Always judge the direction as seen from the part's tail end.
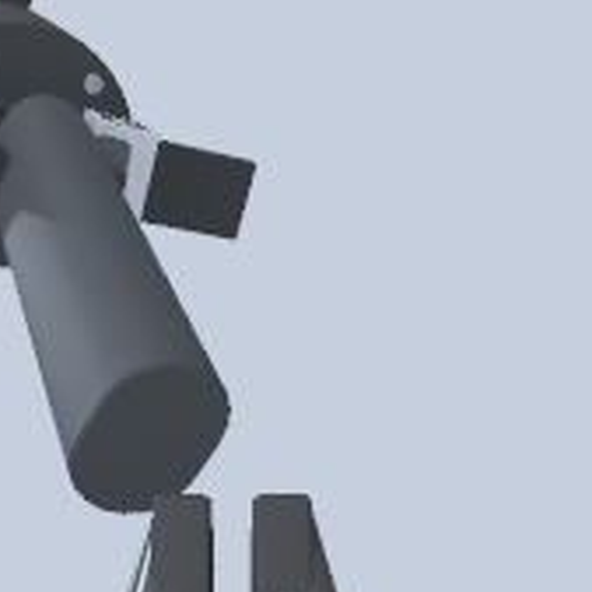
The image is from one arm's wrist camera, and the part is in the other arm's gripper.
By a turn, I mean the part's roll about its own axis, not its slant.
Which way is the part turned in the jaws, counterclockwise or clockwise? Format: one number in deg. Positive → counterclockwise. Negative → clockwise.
+15
